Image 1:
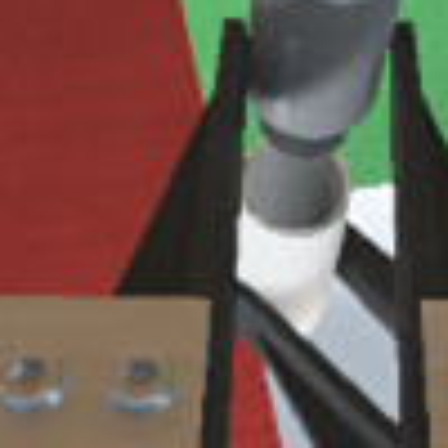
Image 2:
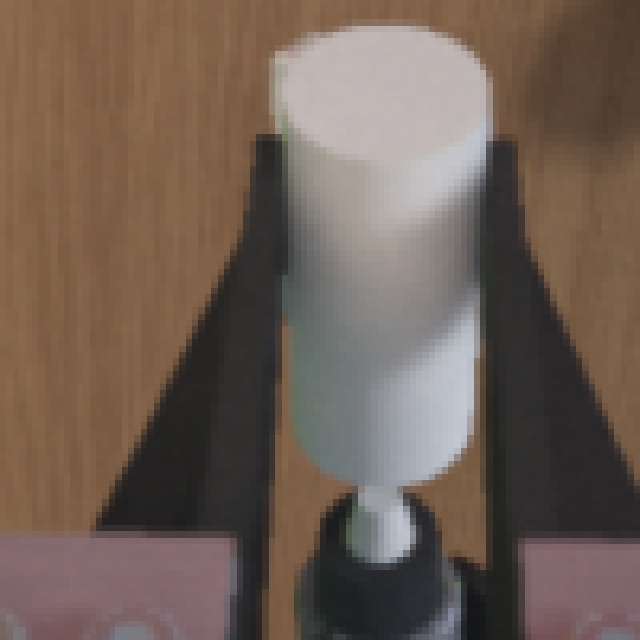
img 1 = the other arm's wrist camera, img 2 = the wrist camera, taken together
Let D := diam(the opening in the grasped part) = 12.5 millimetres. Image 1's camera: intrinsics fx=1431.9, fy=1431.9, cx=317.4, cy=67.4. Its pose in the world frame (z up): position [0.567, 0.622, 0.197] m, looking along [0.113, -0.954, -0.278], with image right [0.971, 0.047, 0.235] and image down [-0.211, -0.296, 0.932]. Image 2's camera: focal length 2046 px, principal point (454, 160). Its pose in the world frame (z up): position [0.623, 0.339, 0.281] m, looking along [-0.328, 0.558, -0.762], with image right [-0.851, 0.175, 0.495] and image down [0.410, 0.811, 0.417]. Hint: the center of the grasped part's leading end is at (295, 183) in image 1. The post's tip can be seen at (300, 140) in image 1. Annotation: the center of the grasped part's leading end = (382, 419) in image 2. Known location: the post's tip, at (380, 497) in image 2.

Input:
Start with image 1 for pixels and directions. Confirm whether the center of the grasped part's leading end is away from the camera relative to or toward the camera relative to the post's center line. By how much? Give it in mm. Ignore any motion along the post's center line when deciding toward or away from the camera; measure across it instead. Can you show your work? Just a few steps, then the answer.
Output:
Image 1: leading end at (295, 183), post at (300, 140)
Image 2: leading end at (382, 419), post at (380, 497)
Let g be the gap along the axis, d the offset away from image 1's camera, and s the offset to the right in image 1
s ≈ 0.2 mm
In image 1 it looks 5.4 mm out along the axis: 0.49 g - 0.87 d = 5.4
In image 2 it looks 6.3 mm out along the axis: 0.61 g + 0.47 d - 0.63 s = 6.3
Solving: g = 10.7 mm, d = -0.2 mm
=> toward, 0.2 mm
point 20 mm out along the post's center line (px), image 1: (287, 214)
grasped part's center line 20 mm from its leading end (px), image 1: (283, 250)
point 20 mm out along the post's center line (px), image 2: (383, 339)
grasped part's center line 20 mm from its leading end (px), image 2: (384, 246)
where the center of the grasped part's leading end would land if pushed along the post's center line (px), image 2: (380, 500)
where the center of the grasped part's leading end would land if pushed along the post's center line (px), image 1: (302, 142)
